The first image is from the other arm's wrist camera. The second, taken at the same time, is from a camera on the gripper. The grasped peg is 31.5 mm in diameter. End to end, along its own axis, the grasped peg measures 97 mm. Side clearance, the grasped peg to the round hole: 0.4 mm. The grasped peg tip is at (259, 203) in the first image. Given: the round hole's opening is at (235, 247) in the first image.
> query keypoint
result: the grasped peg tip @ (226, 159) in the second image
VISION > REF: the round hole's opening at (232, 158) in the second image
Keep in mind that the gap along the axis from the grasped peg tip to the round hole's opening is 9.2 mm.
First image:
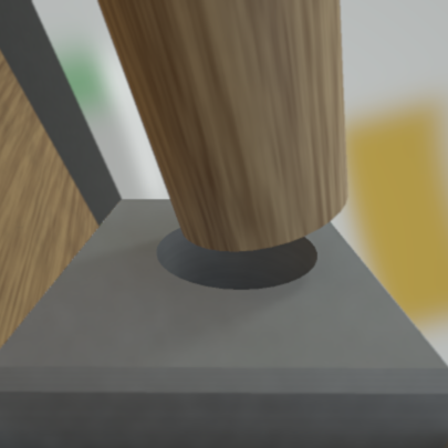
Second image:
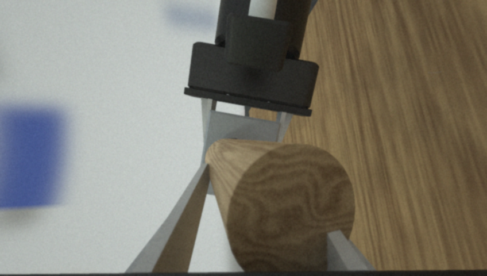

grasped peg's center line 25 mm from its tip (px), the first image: (228, 54)
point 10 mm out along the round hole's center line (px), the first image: (237, 199)
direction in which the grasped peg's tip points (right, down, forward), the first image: [0.26, 0.79, 0.55]
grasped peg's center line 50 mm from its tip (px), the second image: (243, 172)
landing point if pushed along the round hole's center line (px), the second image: (227, 157)
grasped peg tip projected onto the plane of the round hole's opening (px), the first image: (256, 247)
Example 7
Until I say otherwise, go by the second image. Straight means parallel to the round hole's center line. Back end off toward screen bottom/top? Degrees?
Toward screen top, 3°
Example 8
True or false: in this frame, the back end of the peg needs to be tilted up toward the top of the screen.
False
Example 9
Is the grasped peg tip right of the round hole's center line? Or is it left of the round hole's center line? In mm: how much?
left, 4.1 mm
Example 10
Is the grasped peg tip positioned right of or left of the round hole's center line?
left
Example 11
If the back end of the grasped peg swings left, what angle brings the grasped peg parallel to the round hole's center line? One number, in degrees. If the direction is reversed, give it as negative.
16
